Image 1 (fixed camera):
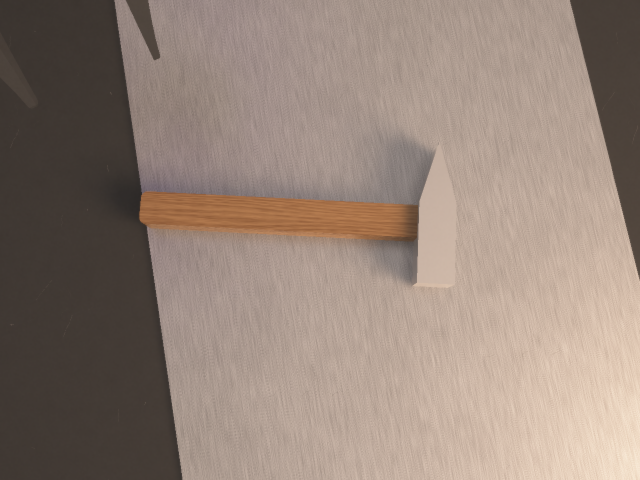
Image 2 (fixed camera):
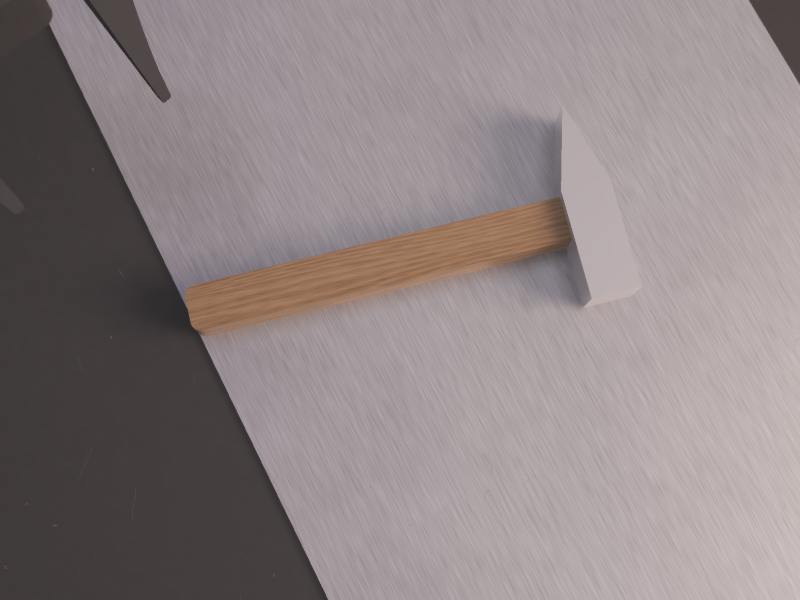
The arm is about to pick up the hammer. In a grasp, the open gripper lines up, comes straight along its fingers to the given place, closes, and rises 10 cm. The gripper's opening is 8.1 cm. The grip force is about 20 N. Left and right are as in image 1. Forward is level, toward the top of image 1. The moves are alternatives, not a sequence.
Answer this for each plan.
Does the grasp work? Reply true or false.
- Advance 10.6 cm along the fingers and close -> false
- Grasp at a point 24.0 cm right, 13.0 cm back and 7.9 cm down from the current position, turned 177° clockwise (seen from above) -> false
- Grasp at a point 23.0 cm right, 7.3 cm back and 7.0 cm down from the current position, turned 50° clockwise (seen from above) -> true
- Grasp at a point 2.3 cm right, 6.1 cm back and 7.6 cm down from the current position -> false
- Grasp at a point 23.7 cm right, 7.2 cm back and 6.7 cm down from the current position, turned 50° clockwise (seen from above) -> true
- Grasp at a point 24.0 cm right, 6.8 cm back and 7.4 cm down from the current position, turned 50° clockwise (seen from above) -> true
